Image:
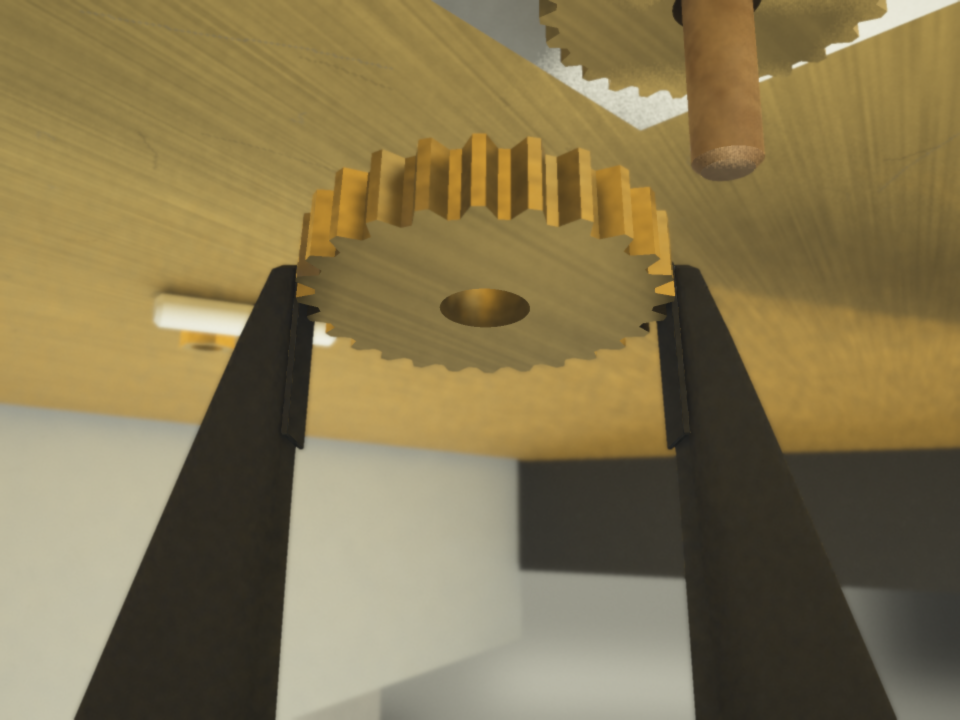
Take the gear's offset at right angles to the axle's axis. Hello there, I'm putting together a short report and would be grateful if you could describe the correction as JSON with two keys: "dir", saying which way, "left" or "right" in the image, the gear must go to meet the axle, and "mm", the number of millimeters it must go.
{"dir": "right", "mm": 25}

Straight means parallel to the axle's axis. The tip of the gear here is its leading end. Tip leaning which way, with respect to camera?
Away from the camera.

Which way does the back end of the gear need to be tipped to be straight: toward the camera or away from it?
The back end needs to be tipped away from the camera.
